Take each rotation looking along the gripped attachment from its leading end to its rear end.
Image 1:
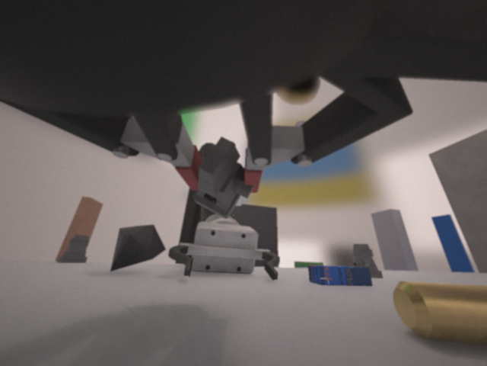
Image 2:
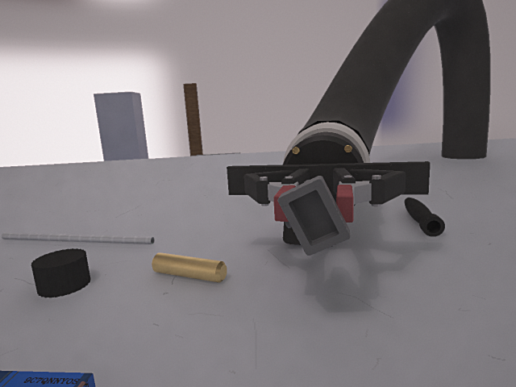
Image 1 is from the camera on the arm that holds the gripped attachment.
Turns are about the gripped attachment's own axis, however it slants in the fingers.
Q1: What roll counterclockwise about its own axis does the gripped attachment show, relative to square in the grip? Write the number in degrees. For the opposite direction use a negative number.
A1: 26

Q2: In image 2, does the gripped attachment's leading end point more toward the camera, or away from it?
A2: toward

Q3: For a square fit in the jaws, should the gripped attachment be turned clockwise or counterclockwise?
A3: clockwise
